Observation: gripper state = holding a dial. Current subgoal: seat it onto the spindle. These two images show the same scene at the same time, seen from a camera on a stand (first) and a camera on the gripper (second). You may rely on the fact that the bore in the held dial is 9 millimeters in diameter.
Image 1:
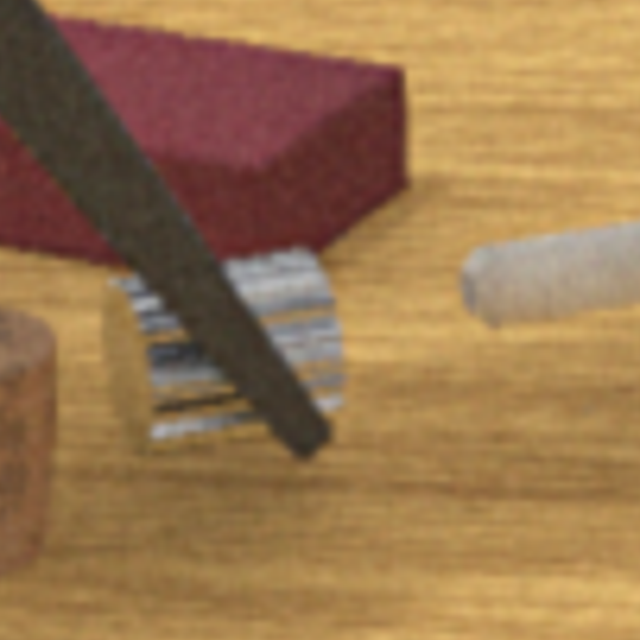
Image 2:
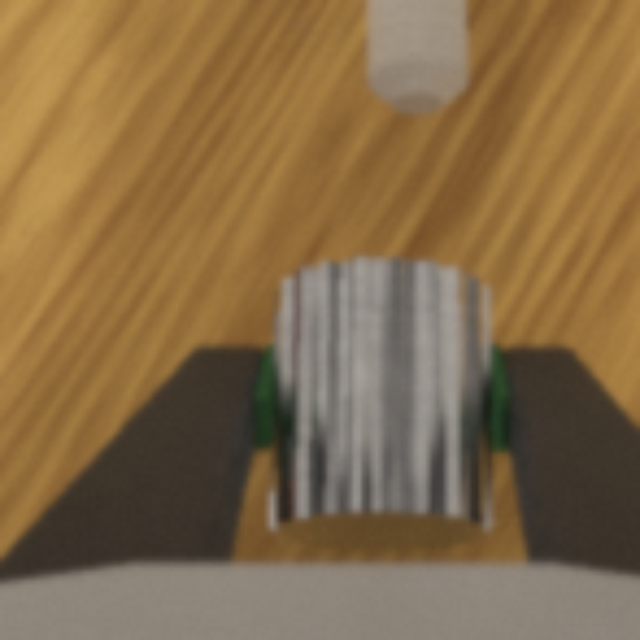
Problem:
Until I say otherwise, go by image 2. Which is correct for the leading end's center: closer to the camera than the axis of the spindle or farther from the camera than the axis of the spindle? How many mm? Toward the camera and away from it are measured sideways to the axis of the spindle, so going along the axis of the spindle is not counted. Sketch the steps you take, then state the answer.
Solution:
Image 2: leading end at (382,292), spindle at (417,103)
Image 1: leading end at (316,337), spindle at (468,290)
Let g be the gap along the axis, d the offset away from image 2's camera, and s the offset to the right in image 2
s ≈ -3.0 mm
In image 2 it looks 16.2 mm out along the axis: 0.91 g + 0.41 d = 16.2
In image 1 it looks 2.3 mm across the axis (down is positive): 0.92 d + 0.4 s = 2.3
Solving: g = 16.1 mm, d = 3.8 mm
Final answer: Farther, 3.8 mm

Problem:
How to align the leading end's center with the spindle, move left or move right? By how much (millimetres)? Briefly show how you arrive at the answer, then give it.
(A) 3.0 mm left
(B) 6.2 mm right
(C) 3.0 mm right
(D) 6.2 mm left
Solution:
Leading end at (382,292), spindle at (417,103)
Gap along the axis ≈ 16.1 mm
Pushed straight on, it lands at (383,120)
Its miss has a component of 33.9 px left
Scale that way ≈ 11.31 px/mm
Offset = 33.9 / 11.31 = 3.0 mm
Final answer: C

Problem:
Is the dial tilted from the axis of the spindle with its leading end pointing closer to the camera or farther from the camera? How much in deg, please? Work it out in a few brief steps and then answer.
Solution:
If it were straight, the dial would be seen about 72° from end-on
It's seen about 72° from end-on
Its back end leans 72 - 72 = 0°
Final answer: 0°

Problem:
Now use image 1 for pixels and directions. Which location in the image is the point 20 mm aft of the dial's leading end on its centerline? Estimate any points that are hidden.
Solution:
(135,367)

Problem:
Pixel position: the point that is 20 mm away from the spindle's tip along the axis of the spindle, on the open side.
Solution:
(289,319)

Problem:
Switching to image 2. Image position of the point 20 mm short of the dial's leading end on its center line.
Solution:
(381,520)

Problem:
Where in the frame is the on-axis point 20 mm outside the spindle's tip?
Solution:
(418,322)

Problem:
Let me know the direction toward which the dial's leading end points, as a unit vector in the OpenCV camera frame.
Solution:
[0.00, -0.95, 0.31]

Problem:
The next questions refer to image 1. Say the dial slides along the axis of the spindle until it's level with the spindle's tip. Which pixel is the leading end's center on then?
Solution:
(458,314)
